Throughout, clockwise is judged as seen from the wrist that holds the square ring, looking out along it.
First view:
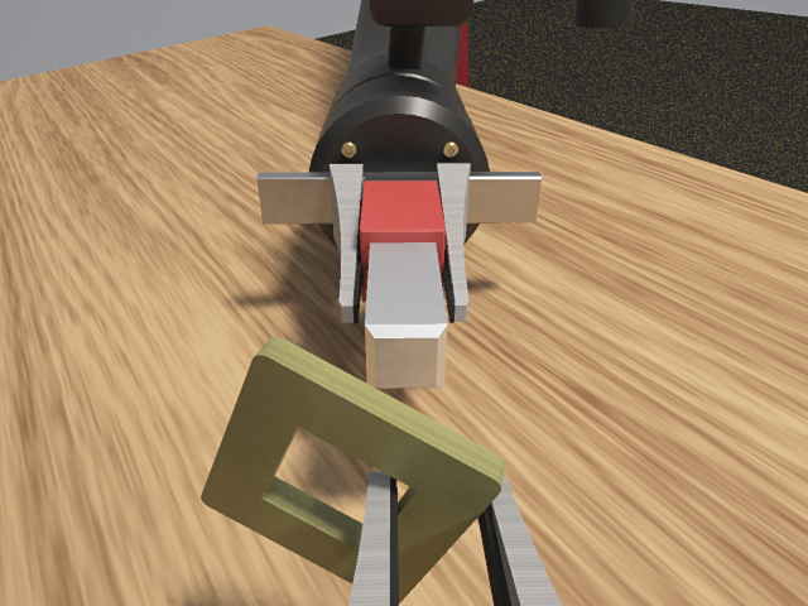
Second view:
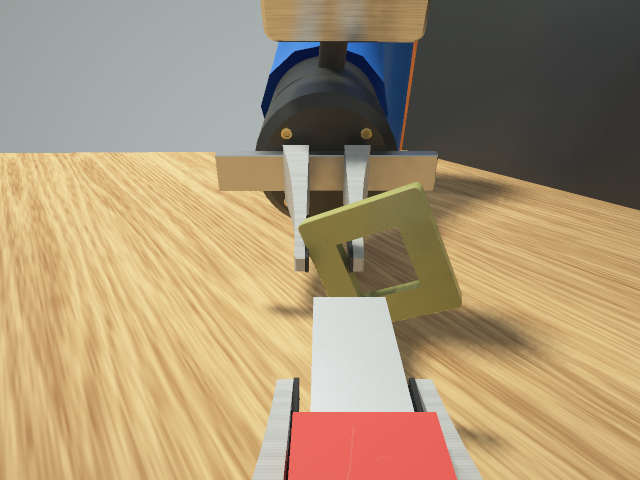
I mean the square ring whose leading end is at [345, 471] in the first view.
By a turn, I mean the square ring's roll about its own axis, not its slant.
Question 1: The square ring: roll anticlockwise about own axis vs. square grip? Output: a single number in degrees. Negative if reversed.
-23.9
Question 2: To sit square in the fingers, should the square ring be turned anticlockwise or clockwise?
anticlockwise
